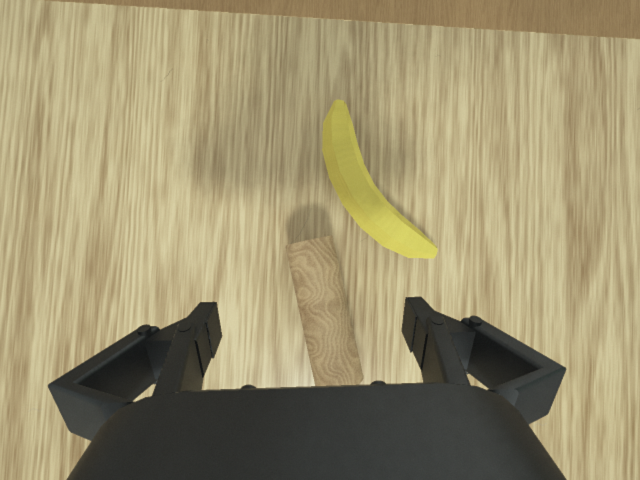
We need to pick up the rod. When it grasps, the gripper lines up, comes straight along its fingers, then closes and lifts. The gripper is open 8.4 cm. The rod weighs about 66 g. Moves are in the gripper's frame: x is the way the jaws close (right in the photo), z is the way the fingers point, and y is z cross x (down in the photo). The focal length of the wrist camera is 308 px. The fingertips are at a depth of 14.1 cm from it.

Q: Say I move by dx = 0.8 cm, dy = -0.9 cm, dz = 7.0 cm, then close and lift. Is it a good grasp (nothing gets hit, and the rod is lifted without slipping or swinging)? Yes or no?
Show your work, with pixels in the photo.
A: Open fingertips: (258, 239) and (386, 237)
Their height above the table: 4.7 cm
Way in: clear.
Between the pads: nothing. They close 0.8 cm short of it.
Answer: No
